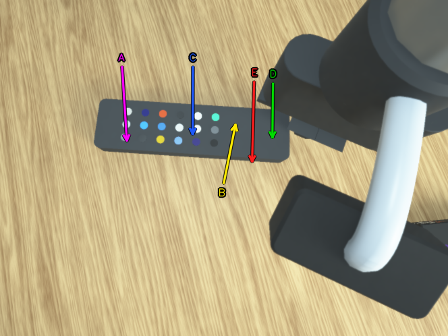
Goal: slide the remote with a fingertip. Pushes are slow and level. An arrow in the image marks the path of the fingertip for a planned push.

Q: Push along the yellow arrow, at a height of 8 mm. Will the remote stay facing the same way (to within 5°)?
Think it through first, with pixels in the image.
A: The push goes from [223, 183] to [235, 124].
In the image, it goes mostly up.
The center of mass is at [192, 131].
The push's line passes right of the center of mass.
Pushing up, right of the center of mass, turns it counterclockwise.
Answer: No.
